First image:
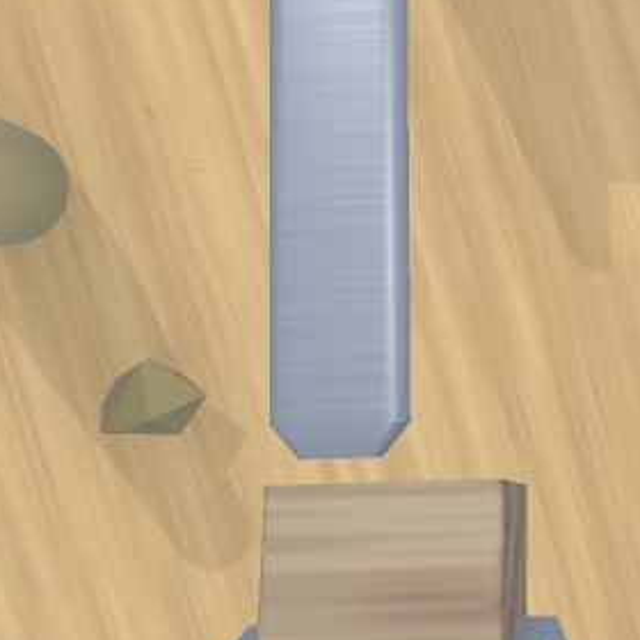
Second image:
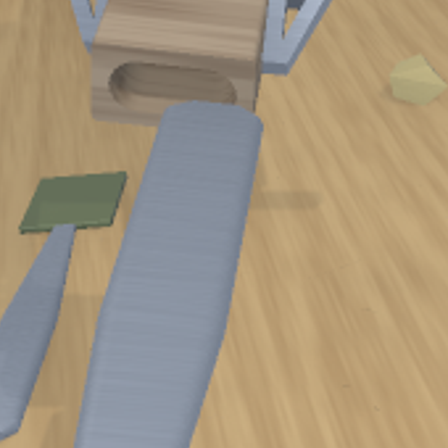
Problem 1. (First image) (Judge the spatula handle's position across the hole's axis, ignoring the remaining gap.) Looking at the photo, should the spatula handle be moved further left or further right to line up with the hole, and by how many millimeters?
Further right, 7 mm
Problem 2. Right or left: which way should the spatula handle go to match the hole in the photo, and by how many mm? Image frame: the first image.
Right, 7 mm
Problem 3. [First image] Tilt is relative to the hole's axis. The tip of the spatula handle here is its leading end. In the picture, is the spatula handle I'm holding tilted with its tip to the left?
No
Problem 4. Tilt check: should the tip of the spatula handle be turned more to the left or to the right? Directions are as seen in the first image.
left
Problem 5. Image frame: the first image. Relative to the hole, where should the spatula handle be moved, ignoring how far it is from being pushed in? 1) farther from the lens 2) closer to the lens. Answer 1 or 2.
2
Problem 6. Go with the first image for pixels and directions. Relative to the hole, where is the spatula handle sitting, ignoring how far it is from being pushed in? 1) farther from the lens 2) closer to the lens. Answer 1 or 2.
1
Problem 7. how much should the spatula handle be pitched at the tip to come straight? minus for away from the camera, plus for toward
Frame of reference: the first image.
+7°
